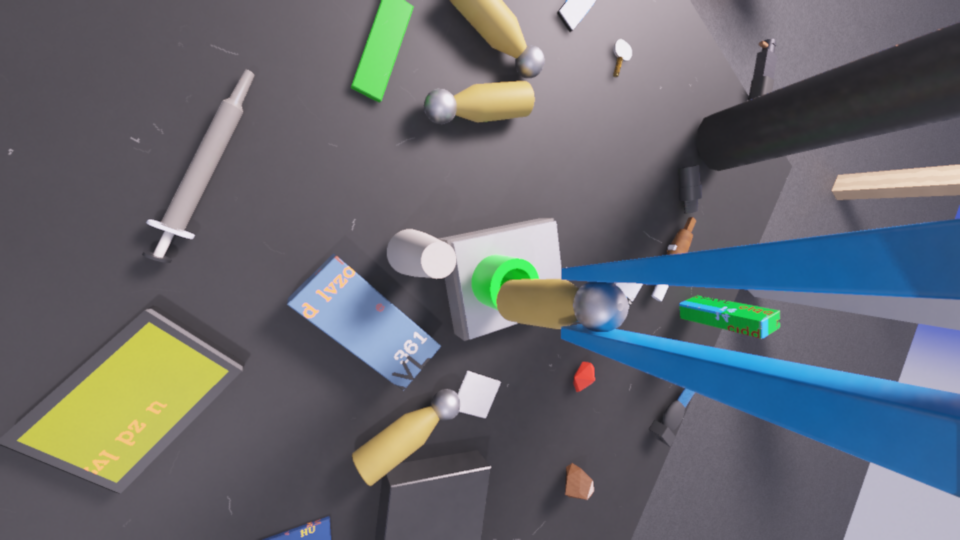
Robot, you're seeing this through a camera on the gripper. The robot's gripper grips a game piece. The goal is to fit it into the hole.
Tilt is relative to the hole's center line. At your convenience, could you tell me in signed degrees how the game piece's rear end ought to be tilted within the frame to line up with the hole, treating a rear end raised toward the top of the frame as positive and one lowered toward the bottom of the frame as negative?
-8.8°

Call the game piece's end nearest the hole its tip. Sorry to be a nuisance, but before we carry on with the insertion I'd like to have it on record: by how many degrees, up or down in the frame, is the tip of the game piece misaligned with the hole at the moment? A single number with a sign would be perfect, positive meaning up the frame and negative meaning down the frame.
-8.8°

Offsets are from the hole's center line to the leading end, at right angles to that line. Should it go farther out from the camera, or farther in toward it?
Farther out from the camera, 12.0 mm.

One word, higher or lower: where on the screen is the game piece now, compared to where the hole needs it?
lower

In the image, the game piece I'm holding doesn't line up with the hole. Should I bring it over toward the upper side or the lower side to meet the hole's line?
upper

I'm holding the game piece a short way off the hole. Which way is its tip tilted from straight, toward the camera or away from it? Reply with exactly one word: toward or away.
away

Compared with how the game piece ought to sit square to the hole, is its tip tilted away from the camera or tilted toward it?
Away from the camera

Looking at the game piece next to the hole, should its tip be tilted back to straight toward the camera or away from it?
Its tip should be tilted back toward the camera.
